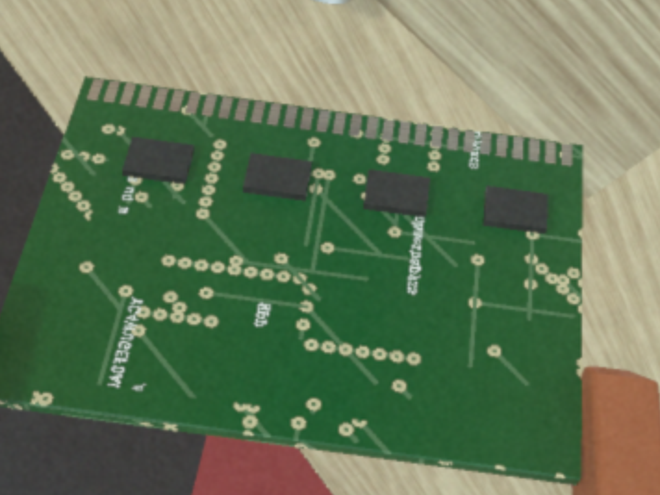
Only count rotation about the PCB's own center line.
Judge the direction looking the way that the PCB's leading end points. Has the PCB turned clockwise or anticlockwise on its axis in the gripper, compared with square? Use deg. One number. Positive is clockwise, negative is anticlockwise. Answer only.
-2.4

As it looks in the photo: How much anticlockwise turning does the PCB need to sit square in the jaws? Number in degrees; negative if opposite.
-2.4

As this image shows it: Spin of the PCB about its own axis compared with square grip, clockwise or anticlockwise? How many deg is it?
Anticlockwise, 2.4°

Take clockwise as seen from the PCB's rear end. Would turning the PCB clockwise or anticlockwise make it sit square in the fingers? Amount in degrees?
Clockwise, 2.4°
